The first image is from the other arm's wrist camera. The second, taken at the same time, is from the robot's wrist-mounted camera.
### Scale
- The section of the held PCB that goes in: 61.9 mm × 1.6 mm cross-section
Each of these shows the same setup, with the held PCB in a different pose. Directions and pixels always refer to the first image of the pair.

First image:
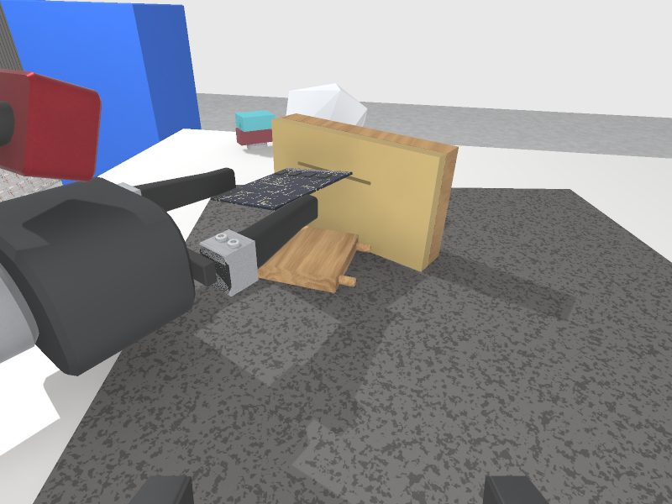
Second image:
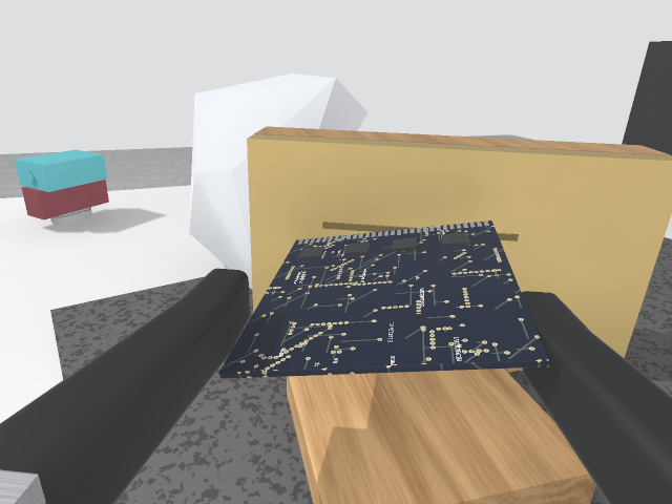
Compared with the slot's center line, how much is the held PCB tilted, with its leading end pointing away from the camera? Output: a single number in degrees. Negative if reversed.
-4.3

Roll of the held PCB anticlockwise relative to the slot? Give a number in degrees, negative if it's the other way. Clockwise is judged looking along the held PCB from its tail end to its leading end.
11.6

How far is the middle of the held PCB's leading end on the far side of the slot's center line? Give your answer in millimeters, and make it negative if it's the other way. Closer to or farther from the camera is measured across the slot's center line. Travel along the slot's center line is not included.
8

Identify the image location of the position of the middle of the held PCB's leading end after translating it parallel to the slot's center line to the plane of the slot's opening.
x=321, y=169

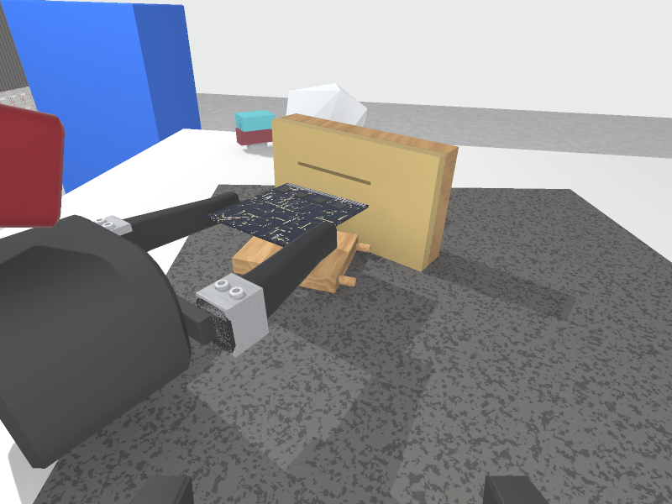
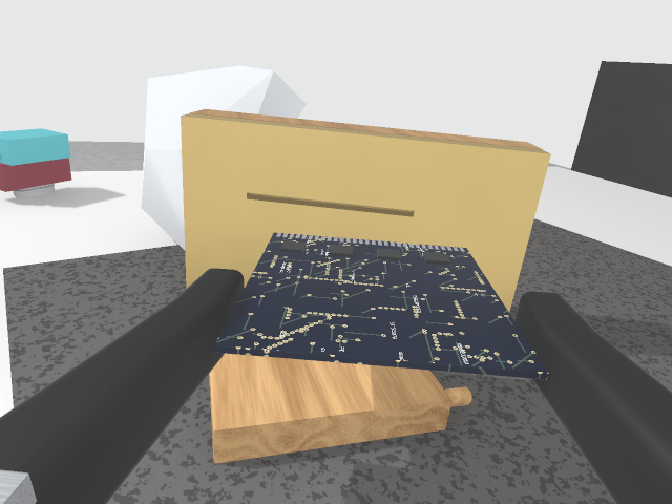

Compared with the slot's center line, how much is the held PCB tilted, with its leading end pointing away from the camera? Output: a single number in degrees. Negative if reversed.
2.3

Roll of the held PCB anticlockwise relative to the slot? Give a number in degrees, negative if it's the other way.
1.3

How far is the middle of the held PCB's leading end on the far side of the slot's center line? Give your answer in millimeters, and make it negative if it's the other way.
-11

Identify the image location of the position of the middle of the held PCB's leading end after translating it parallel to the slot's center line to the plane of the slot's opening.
x=350, y=182

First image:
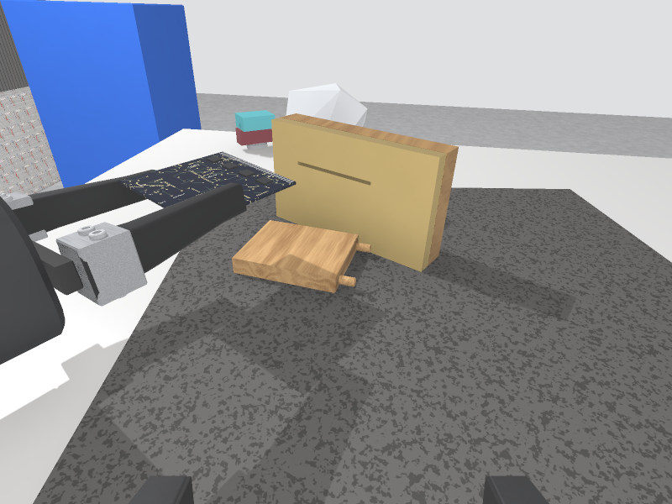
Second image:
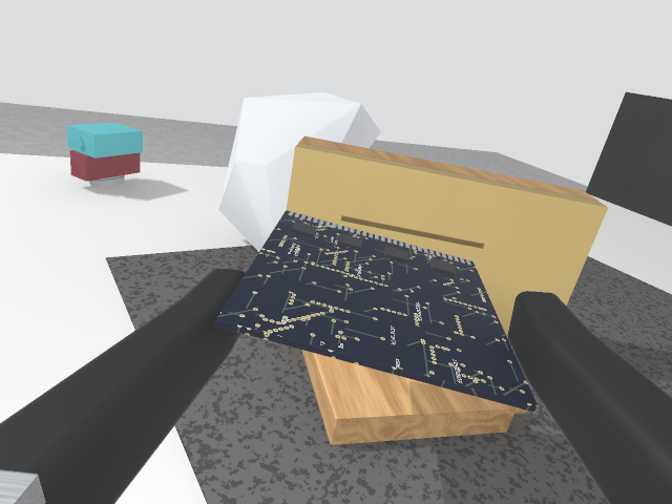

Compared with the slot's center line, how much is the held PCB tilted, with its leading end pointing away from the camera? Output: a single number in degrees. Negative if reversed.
0.0

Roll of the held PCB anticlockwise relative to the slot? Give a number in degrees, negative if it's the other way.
-4.4

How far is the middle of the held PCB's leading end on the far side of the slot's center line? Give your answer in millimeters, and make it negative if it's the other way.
9

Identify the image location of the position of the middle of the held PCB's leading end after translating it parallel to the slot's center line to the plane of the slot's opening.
x=312, y=148
